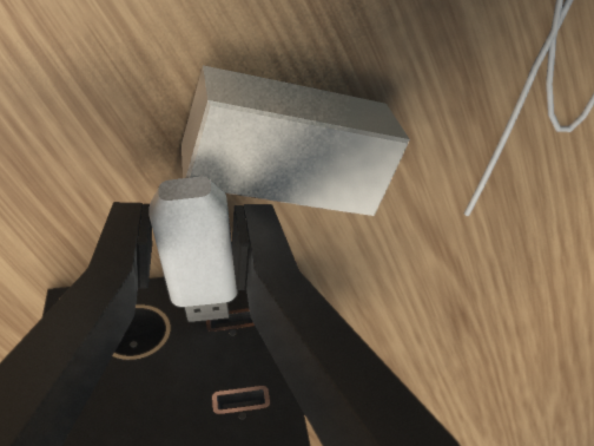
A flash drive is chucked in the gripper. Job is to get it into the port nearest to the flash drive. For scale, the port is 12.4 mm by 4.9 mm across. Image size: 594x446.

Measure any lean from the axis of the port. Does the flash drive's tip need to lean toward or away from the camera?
It needs to lean toward the camera.
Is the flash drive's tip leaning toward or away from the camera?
It's leaning away from the camera.
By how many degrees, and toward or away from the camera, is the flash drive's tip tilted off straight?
8 degrees, away from the camera.
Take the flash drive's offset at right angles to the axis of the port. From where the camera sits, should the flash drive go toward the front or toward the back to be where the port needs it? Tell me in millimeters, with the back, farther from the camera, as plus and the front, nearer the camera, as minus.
-1.3 mm
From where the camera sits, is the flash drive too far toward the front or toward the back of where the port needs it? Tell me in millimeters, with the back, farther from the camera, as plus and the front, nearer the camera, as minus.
+1.3 mm
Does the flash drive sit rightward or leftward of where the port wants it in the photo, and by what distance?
Leftward, 6.4 mm
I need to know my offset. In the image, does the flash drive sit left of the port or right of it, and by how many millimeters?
Left of it, 6.4 mm
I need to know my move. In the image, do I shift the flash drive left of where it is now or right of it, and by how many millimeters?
Right of it, 6.4 mm
